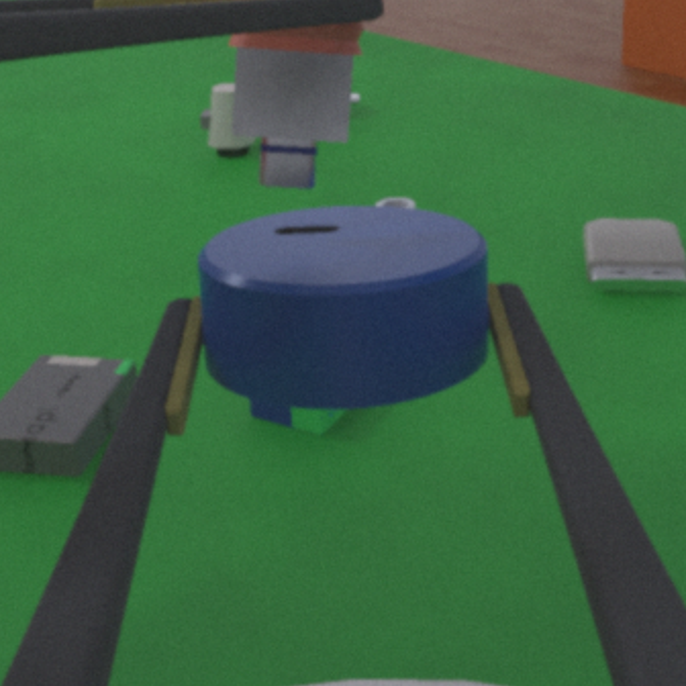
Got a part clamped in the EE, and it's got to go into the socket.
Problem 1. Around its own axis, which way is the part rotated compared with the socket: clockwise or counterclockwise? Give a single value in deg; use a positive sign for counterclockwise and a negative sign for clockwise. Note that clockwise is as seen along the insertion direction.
2
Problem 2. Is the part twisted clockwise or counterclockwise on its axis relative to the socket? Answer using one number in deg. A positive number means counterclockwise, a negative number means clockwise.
2
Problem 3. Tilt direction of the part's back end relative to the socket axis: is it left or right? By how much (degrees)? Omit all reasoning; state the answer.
Right, 7°
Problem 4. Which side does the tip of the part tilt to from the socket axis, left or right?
Left
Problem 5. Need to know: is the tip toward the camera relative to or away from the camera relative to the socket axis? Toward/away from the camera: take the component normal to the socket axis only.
Toward
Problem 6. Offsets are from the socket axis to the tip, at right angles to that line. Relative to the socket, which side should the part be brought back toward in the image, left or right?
Right
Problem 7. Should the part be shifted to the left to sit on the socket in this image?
No
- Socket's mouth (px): [307, 229]
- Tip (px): [286, 186]
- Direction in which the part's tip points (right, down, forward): [-0.08, 0.99, 0.14]
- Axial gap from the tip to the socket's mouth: 8.4 mm
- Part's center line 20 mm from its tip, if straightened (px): [279, 62]
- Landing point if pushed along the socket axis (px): [289, 236]
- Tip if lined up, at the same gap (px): [304, 180]
